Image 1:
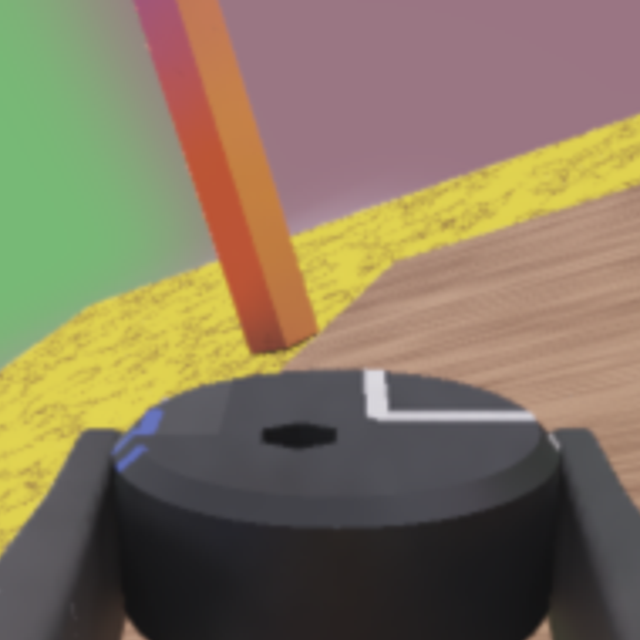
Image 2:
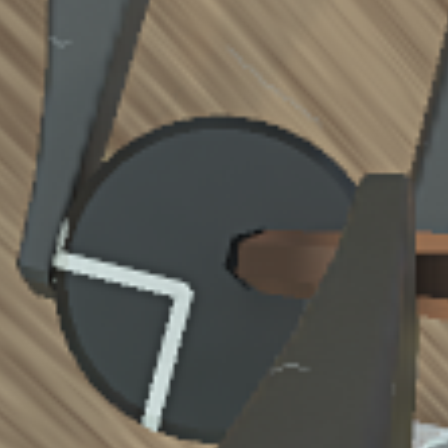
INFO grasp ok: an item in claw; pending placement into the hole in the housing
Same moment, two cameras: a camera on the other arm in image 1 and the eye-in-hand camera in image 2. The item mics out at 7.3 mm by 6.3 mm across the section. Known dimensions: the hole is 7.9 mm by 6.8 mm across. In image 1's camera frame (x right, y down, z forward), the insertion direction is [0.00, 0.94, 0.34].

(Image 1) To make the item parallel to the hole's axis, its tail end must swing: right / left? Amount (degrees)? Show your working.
Leading end at [283, 342]
20 mm back along its center line: [211, 116]
If it were straight, that would be at [280, 105]
The difference has a component of 68.9 px left
At about 12.22 px/mm, that's 68.9 / 12.22 = 5.6 mm
Its tail end leans asin(5.6 / 20) = 16° that way, so its leading end points right
Answer: 16 degrees right

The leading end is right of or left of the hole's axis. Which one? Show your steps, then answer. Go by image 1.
Leading end at [283, 342], hole at [299, 435]
Gap along the axis ≈ 8.6 mm
Pushed straight in, it lands at [285, 435]
Its miss has a component of 14.2 px left
Scale that way ≈ 11.18 px/mm
Offset = 14.2 / 11.18 = 1.3 mm
Answer: Left

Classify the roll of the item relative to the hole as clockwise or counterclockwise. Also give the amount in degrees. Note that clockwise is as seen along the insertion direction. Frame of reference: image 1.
9 degrees counterclockwise
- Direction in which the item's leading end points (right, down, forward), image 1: [0.28, 0.89, 0.36]
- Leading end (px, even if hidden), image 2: [263, 261]
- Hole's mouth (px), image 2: [254, 259]
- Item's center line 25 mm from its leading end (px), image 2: [326, 266]
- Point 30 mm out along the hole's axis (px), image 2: [247, 253]
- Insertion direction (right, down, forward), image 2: [-0.12, 0.03, 0.99]
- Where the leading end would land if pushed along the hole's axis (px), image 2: [264, 262]
